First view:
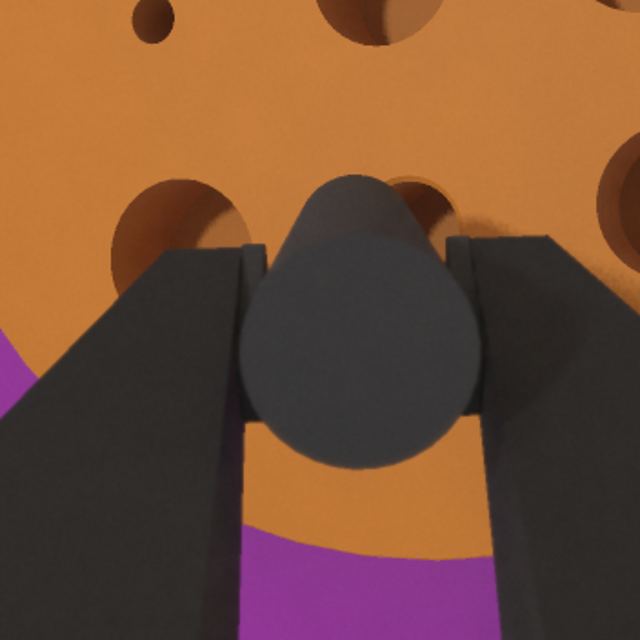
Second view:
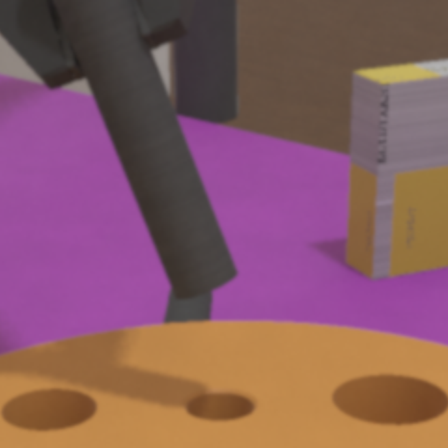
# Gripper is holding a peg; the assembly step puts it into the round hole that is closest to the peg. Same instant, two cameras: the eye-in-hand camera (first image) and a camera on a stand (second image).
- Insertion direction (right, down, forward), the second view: [0.03, 0.88, 0.47]
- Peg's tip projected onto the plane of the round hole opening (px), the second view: [208, 404]
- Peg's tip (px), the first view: [355, 233]
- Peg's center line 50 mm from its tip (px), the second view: [136, 110]
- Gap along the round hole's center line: 36.2 mm
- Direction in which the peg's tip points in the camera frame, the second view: [0.37, 0.87, 0.33]
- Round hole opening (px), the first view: [407, 234]
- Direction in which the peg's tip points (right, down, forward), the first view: [0.03, -0.20, 0.98]

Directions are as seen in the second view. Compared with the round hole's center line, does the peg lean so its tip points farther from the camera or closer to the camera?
Closer

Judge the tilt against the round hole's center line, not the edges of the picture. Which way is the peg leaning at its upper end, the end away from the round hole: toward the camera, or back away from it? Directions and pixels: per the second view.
Back away from it
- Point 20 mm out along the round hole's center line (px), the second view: [219, 339]
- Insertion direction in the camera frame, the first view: [0.39, -0.10, 0.91]
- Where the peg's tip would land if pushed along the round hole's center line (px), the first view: [424, 232]

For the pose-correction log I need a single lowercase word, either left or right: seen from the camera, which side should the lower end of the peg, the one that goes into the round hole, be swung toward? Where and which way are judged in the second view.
left

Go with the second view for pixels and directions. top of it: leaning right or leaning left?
left
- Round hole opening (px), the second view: [220, 403]
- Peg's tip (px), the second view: [206, 285]
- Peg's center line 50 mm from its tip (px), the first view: [356, 273]
